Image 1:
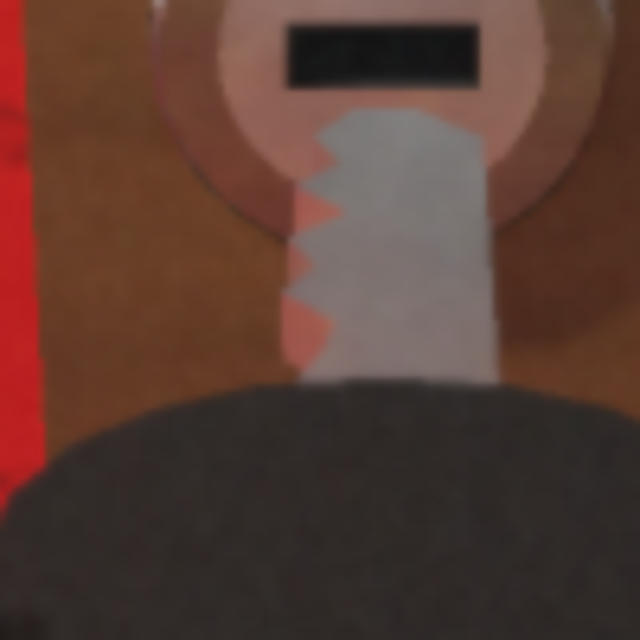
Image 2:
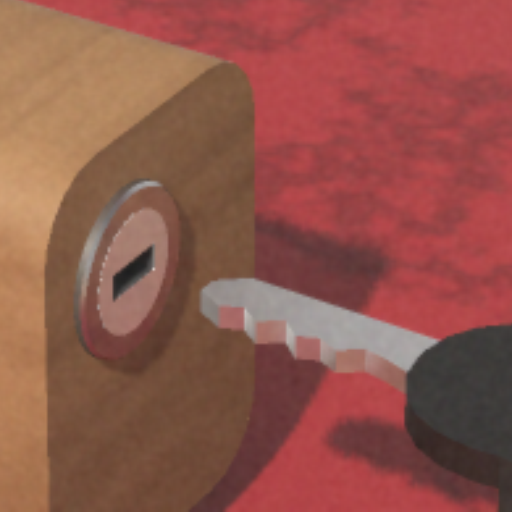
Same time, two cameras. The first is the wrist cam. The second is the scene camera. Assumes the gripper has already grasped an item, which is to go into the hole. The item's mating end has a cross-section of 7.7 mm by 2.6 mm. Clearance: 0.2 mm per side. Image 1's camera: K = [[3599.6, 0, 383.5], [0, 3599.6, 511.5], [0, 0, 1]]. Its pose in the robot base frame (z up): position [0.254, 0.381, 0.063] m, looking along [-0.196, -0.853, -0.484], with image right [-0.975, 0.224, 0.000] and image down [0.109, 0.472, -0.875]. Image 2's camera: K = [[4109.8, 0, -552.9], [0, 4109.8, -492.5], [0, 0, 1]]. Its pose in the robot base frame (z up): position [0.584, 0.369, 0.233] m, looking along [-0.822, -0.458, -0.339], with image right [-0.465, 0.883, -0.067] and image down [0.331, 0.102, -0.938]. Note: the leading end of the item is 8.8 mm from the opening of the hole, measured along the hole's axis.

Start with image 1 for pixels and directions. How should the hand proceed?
It's lined up and straight, so push it straight in.
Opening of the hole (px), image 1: [382, 55]
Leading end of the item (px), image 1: [383, 138]
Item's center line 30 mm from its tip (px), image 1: [383, 504]
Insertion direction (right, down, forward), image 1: [0.00, -0.48, 0.88]
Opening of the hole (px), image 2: [133, 272]
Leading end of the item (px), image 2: [207, 296]
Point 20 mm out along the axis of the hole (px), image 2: [302, 329]
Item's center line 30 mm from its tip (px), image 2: [471, 386]
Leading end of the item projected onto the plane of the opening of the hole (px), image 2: [133, 271]
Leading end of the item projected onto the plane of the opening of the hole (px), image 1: [383, 55]
